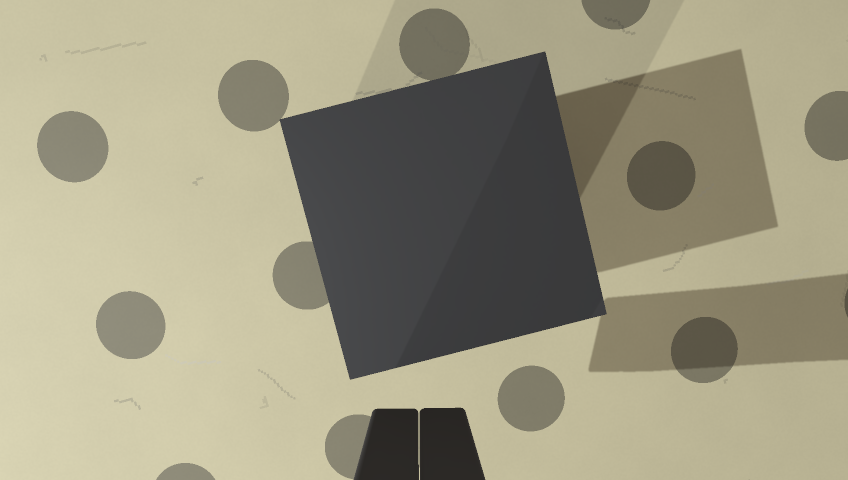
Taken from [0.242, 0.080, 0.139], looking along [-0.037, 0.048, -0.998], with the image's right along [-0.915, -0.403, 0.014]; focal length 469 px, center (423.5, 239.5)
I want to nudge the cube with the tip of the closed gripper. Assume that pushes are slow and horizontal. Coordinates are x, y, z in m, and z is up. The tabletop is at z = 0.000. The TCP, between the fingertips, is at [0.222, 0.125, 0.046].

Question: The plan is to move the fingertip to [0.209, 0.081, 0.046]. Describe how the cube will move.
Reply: It slides, and turns counterclockwise by about 25° (seen from above).

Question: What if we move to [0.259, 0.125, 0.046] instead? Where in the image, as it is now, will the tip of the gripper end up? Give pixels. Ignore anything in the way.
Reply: [250, 383]

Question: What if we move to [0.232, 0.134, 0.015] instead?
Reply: [369, 410]

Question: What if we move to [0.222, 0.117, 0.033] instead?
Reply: [432, 392]

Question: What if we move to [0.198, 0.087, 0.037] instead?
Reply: [586, 320]
